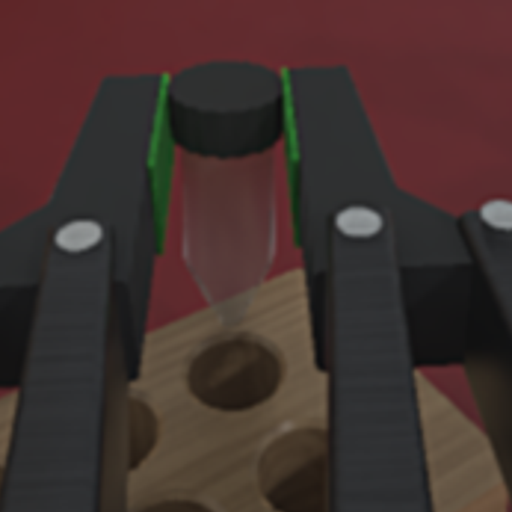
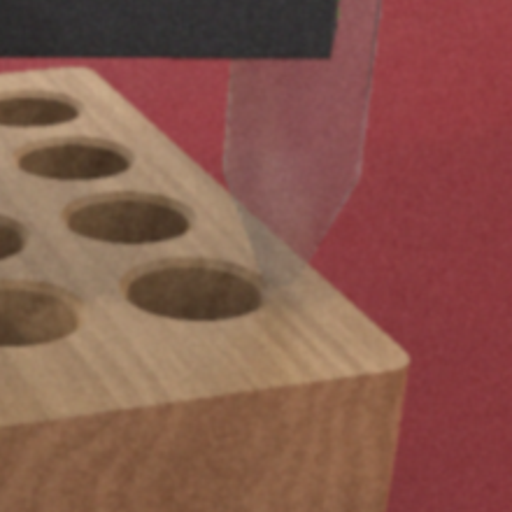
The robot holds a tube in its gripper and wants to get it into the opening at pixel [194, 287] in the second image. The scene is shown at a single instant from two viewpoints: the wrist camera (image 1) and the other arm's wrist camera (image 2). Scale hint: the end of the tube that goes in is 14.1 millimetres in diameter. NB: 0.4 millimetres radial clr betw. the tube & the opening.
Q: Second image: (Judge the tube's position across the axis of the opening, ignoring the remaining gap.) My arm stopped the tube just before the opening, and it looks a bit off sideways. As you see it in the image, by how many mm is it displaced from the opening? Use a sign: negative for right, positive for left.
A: -9.2 mm

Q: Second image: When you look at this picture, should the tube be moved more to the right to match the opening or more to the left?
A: left

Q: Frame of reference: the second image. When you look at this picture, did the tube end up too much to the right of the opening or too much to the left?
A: right

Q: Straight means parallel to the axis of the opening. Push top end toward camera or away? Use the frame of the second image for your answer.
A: away

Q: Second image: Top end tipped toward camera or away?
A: toward

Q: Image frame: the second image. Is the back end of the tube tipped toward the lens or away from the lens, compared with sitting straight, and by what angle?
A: Toward the lens, 2°
